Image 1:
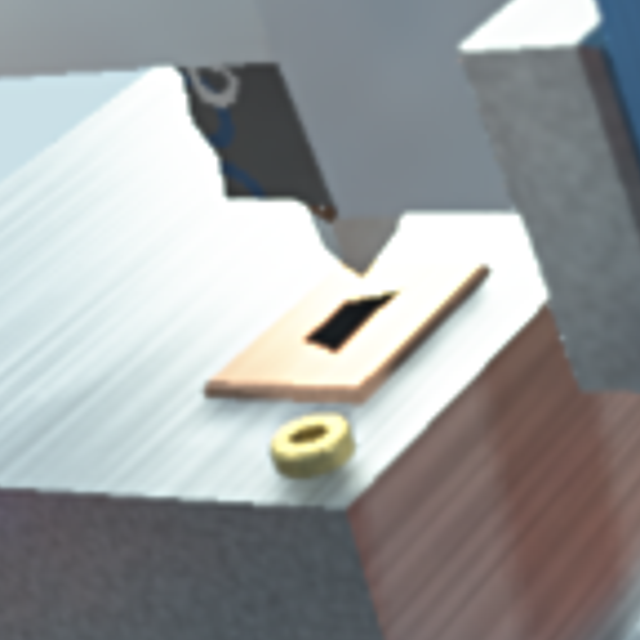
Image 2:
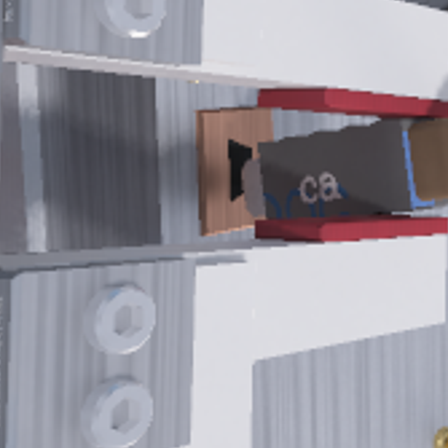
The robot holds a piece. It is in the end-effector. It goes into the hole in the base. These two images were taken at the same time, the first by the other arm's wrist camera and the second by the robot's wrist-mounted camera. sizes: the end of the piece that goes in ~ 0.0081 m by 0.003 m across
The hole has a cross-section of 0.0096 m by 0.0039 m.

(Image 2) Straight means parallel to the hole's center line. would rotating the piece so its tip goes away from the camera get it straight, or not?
no
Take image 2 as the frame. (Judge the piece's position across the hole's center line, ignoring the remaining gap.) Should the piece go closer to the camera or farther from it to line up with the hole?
Farther
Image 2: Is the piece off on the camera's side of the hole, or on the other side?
the camera's side
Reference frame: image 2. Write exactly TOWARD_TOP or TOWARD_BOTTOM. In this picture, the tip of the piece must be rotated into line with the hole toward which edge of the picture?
TOWARD_TOP
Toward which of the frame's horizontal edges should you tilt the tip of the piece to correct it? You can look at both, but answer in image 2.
Toward the top edge
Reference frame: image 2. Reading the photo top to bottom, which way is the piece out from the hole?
Toward the bottom
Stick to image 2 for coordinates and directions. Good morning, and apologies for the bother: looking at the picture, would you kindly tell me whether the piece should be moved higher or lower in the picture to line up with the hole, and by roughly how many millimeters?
Higher, by 3 mm
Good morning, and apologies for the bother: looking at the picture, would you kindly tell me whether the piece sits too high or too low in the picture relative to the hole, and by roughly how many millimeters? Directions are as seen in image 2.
Too low, by 3 mm
